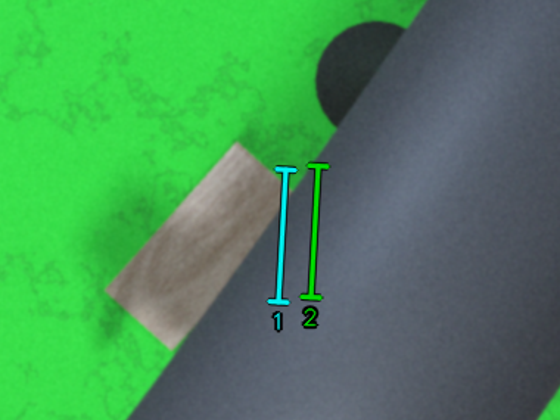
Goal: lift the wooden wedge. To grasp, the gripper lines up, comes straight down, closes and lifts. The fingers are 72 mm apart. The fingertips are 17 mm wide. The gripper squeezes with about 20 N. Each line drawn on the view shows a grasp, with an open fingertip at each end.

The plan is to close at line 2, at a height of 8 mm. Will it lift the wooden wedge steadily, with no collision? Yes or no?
No
